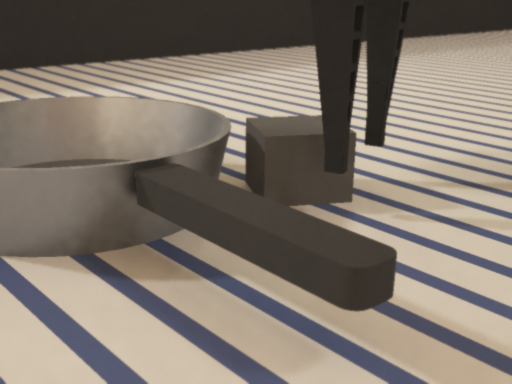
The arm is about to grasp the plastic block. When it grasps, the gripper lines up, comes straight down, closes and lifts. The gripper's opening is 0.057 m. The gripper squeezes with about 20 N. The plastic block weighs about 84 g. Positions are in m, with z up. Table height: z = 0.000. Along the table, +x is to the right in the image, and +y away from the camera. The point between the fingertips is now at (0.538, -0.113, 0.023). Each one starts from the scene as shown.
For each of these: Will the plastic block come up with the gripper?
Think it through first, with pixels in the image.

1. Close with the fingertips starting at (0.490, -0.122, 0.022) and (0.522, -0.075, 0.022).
Open fingertips: (270, 162) and (320, 142)
Their height above the table: 0.022 m
Way in: a finger hits the plastic block at (262, 131).
Answer: No

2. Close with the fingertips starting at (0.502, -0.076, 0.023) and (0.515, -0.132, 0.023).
Open fingertips: (287, 140) and (316, 166)
Their height above the table: 0.023 m
Way in: clear.
The fingers overlap it by 0.016 m from their tips.
Width at the pads: 0.047 m
Once gripped, the pads press on it head-on.
Weight: about 84 g
Center of mass: (297, 158), 0.002 m horizontally from the middle of where it's gripped
The pads can hold that.
Answer: Yes
